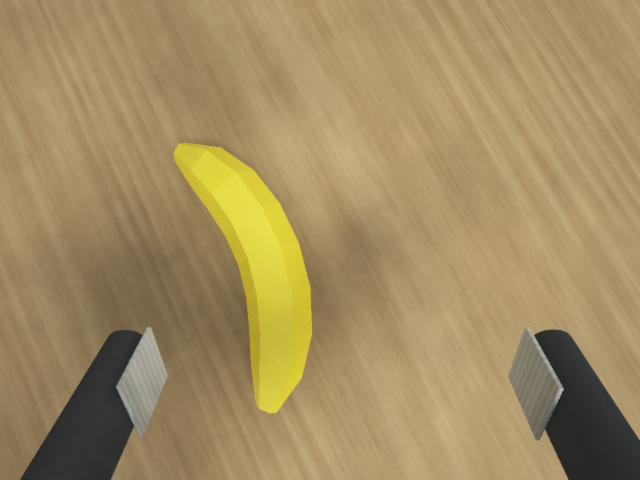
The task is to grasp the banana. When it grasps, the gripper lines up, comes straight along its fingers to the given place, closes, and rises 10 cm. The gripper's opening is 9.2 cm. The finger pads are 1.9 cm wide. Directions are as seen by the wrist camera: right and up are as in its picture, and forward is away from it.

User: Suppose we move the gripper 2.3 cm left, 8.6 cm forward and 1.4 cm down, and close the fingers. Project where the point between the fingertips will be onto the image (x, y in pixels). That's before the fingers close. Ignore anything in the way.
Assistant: (278, 332)

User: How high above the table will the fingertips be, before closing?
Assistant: 1.2 cm

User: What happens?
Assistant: It's held firmly, and lifts cleanly.
